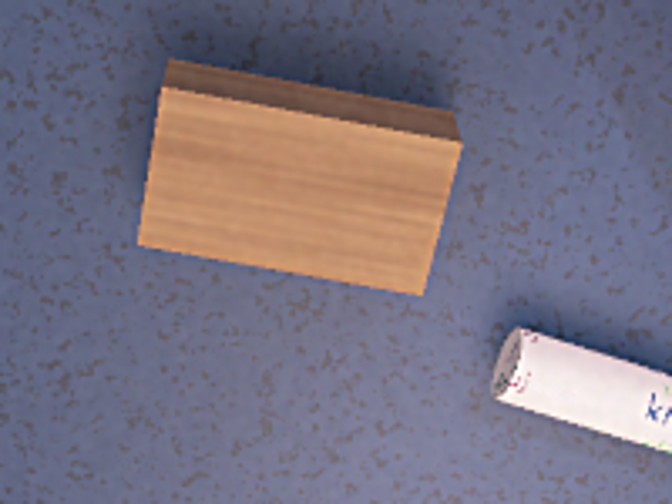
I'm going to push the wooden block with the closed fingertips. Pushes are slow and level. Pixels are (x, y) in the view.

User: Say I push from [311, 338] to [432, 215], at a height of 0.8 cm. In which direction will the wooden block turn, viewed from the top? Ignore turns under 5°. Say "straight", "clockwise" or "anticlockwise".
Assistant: anticlockwise
